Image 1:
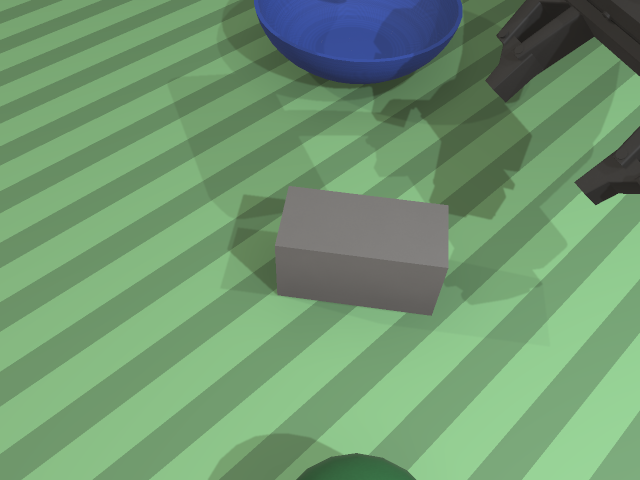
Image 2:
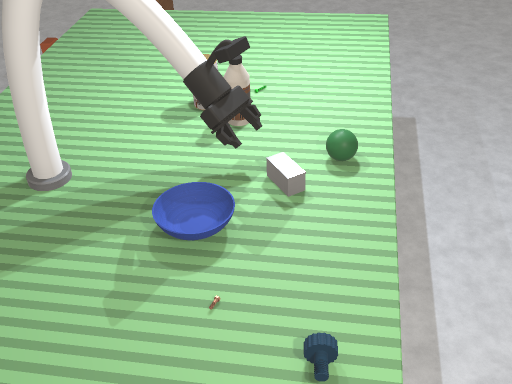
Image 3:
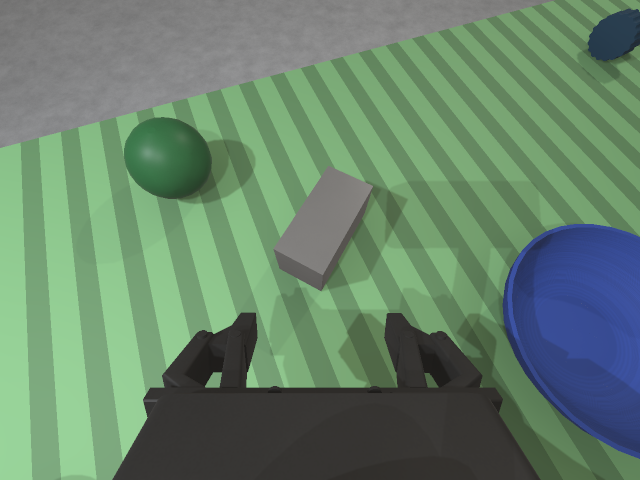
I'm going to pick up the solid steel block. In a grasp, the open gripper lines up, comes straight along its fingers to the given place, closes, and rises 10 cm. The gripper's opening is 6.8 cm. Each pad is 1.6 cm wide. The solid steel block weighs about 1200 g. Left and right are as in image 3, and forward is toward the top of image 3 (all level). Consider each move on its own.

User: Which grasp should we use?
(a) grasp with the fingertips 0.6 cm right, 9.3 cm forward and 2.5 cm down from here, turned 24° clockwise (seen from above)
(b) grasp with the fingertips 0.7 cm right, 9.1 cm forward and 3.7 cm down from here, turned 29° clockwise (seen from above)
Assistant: (b)

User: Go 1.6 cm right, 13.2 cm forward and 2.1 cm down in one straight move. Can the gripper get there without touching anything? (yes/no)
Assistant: yes

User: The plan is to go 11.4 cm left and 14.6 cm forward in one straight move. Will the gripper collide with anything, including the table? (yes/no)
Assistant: no
